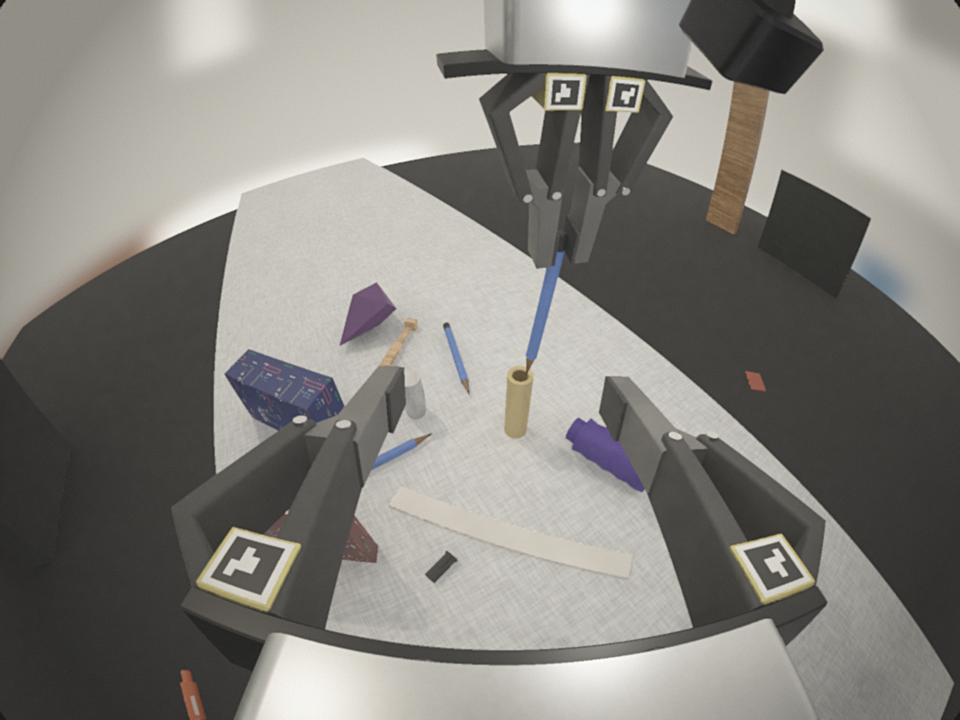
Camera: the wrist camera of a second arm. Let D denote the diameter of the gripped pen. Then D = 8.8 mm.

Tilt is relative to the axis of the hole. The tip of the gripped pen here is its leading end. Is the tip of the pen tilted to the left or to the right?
The tip is tilted to the left.
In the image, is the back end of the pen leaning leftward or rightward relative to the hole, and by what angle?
Rightward, 7°
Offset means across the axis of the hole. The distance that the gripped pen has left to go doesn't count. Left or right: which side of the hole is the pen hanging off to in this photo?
right
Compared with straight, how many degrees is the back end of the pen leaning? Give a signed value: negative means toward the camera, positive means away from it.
+4°
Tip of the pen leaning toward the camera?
Yes
